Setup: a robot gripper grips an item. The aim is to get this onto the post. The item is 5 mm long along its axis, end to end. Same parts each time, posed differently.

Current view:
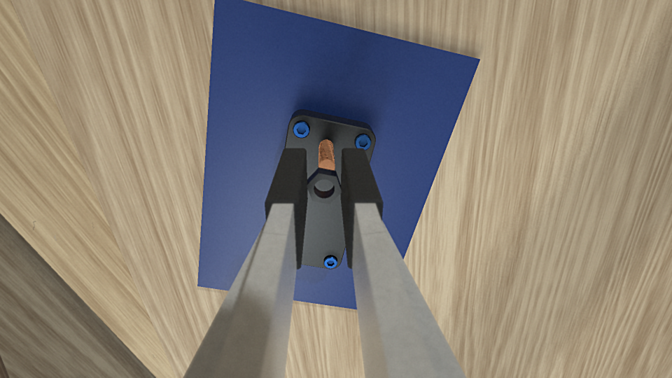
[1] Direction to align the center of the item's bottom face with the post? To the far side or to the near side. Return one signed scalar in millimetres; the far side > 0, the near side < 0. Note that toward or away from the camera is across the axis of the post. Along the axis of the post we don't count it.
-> -1.1

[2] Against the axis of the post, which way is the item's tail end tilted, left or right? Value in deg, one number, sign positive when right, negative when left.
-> 0

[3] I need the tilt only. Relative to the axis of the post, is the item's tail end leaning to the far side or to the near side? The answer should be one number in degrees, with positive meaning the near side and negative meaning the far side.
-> 0
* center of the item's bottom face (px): (324, 182)

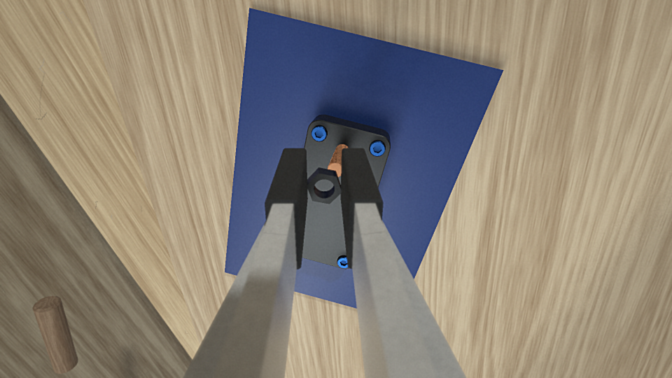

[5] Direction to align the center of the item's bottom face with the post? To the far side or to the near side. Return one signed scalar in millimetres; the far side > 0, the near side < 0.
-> 1.6

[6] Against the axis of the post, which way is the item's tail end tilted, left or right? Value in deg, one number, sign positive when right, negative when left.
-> 9
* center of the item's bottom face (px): (324, 182)

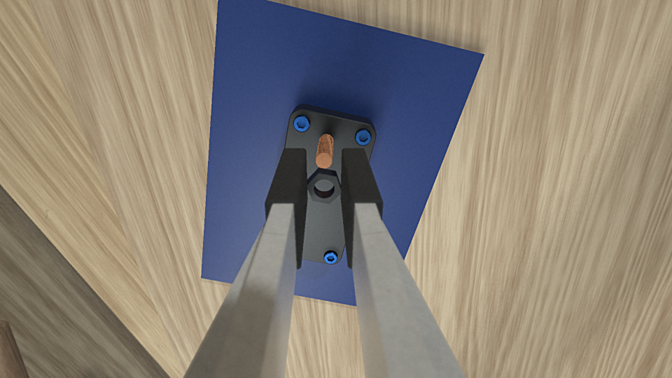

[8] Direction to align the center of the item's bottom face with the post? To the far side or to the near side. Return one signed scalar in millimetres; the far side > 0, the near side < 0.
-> -3.1

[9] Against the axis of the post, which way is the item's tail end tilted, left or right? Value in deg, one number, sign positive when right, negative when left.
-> 3
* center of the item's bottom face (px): (324, 182)

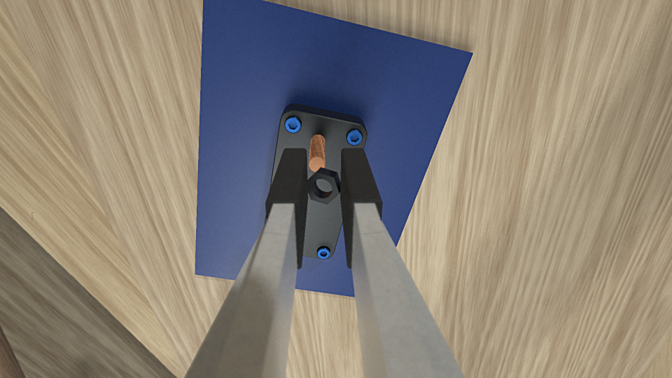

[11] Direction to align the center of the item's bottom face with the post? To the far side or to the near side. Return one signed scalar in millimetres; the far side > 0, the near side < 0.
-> -0.8

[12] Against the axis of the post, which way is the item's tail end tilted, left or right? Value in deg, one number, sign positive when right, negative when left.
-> -15

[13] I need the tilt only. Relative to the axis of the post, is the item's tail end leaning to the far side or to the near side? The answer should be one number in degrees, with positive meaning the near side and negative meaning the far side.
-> 4
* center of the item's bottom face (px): (326, 182)

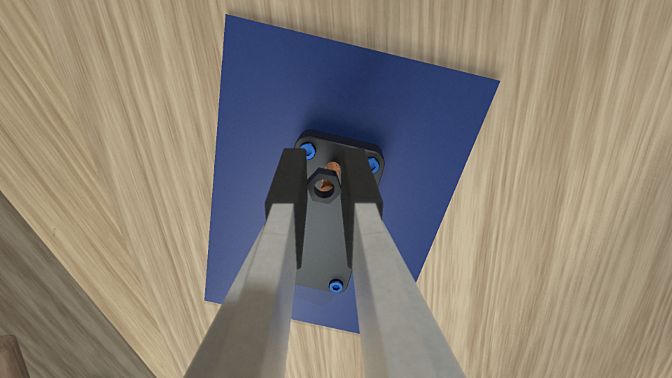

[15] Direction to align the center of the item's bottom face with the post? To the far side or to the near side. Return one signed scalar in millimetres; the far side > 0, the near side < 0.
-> 4.7

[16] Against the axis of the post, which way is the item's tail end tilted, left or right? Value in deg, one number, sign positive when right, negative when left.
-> 5

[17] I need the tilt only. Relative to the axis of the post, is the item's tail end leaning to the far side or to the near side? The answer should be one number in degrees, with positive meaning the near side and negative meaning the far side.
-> 0
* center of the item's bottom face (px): (324, 182)

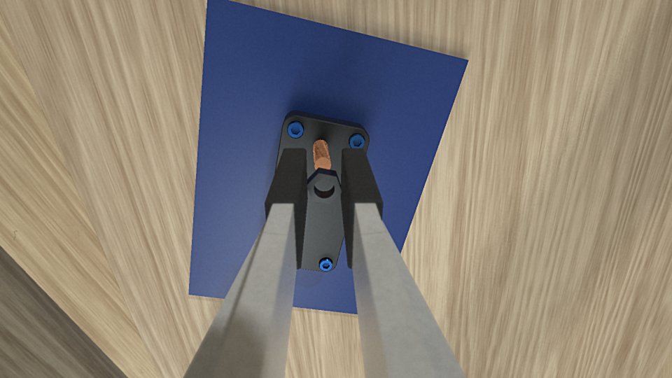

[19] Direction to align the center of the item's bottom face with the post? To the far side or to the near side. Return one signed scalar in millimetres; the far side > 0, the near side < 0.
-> -2.1

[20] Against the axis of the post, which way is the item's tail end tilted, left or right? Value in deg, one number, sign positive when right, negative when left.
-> -3

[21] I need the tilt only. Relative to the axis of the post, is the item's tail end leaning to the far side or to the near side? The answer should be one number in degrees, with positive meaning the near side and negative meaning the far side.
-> -2
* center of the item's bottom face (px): (324, 182)

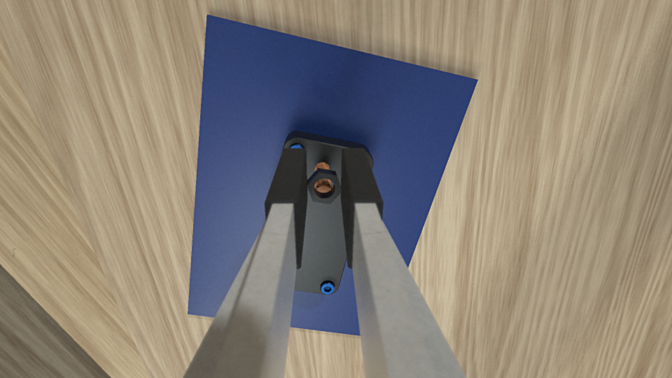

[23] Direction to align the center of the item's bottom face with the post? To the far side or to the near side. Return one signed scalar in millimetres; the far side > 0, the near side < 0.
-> 4.5

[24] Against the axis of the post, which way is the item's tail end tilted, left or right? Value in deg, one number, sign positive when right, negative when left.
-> 2

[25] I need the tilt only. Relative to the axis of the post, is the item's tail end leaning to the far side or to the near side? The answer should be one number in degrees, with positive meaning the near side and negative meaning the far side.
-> 3
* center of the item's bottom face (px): (323, 183)

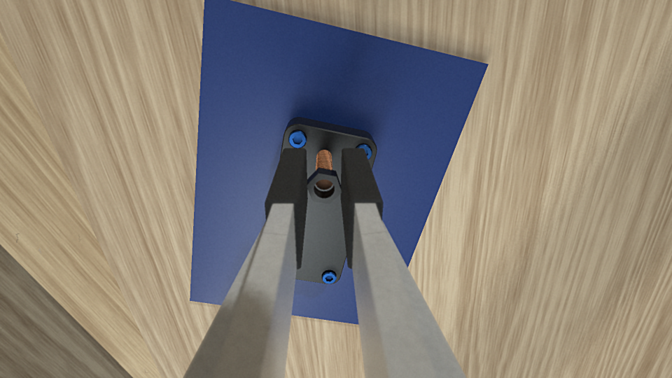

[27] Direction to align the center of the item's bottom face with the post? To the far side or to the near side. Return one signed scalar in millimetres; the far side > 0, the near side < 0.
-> 0.0

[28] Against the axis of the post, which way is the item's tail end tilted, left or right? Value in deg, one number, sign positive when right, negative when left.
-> 0

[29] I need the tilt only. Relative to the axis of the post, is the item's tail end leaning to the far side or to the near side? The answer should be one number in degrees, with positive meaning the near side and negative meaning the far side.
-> 0
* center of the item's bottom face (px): (324, 182)
